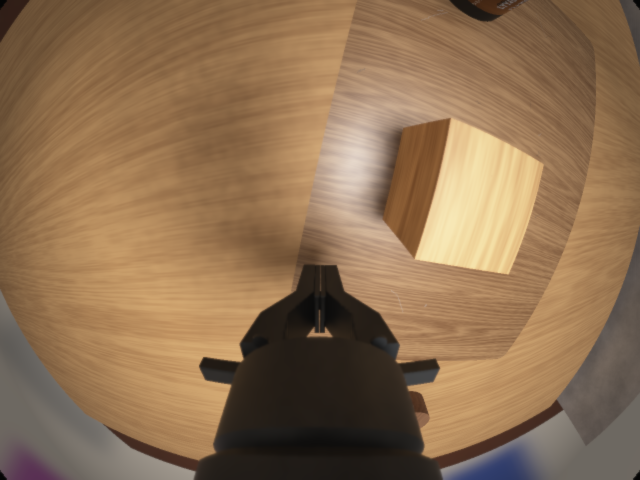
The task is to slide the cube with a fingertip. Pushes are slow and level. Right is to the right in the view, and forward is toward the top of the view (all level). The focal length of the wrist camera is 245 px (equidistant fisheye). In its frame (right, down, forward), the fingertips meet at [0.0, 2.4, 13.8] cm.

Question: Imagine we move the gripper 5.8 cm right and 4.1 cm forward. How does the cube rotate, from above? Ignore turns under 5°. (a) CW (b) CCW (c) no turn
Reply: c

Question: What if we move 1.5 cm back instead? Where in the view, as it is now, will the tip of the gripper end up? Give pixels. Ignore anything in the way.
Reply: [320, 303]

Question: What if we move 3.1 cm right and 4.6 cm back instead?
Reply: [366, 339]
